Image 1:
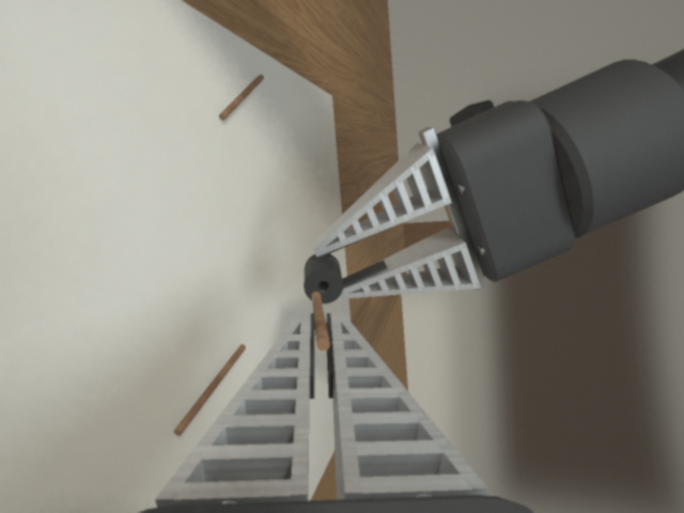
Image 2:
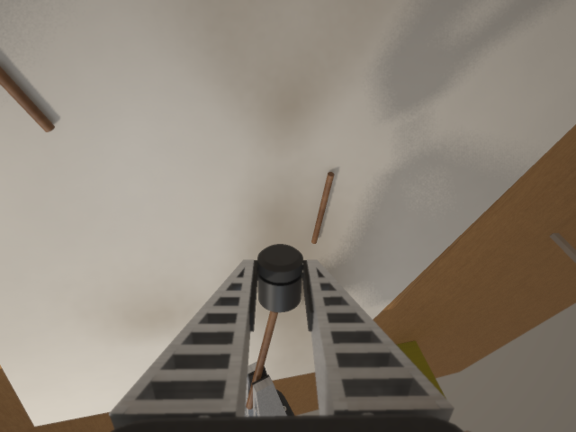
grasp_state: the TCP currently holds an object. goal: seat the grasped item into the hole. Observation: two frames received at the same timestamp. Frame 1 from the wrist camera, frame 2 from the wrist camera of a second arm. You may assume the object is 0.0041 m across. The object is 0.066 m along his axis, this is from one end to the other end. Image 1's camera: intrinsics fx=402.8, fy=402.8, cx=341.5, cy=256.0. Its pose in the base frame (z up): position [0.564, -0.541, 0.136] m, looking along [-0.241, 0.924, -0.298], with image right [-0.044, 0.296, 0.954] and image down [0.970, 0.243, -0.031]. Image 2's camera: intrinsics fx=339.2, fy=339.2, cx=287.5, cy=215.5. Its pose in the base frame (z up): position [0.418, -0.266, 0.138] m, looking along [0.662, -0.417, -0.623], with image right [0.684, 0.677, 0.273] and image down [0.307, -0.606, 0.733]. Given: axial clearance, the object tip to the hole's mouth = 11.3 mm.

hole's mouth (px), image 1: (323, 286)
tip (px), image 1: (316, 295)
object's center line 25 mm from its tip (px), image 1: (318, 309)
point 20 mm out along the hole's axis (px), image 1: (324, 305)
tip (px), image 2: (274, 310)
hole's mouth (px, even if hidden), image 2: (279, 296)
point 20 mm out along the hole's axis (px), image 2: (279, 328)
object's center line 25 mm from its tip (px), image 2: (264, 349)
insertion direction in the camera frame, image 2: [0.03, -0.88, -0.48]
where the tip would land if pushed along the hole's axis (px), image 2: (274, 292)
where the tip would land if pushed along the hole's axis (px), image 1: (315, 285)
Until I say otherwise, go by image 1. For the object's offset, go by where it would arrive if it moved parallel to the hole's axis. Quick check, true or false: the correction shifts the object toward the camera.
False
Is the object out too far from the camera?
No
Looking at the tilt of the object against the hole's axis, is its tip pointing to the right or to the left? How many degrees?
2 deg left
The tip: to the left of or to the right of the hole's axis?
left
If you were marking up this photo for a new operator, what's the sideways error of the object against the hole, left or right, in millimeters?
Left, 4 mm
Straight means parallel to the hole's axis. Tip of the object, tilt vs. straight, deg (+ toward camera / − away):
-14°
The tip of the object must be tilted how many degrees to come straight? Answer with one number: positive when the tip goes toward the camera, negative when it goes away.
+14°
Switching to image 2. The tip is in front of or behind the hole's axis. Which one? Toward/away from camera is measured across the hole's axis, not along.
behind
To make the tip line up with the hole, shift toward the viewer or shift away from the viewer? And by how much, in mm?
3 mm toward
